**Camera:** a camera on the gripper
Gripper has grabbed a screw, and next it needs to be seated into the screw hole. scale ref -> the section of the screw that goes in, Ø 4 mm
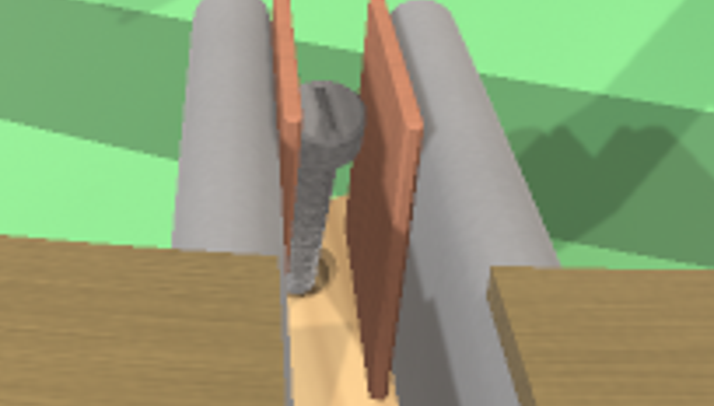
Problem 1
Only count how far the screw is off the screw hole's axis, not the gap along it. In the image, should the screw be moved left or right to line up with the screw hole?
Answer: Right
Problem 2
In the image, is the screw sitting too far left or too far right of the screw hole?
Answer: Left
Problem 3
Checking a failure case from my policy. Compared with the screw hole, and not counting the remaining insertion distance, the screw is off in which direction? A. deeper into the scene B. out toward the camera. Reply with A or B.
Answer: B
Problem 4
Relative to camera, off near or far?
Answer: Near
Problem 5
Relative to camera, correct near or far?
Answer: Far
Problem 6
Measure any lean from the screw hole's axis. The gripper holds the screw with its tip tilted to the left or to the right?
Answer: The tip is tilted to the left.
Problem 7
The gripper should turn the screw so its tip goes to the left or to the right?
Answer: So the tip goes to the right.
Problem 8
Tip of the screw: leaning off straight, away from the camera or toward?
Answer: Away
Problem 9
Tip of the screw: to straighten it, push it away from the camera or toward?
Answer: Toward
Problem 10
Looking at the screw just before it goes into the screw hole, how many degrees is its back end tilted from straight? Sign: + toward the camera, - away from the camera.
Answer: +1.8°
